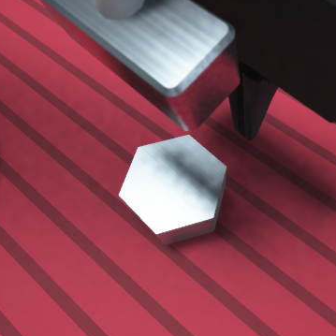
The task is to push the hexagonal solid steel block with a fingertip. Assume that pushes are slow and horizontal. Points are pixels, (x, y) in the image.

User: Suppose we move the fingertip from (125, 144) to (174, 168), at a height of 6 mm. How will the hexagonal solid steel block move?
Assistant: It slides, and turns clockwise by about 15° (seen from above).
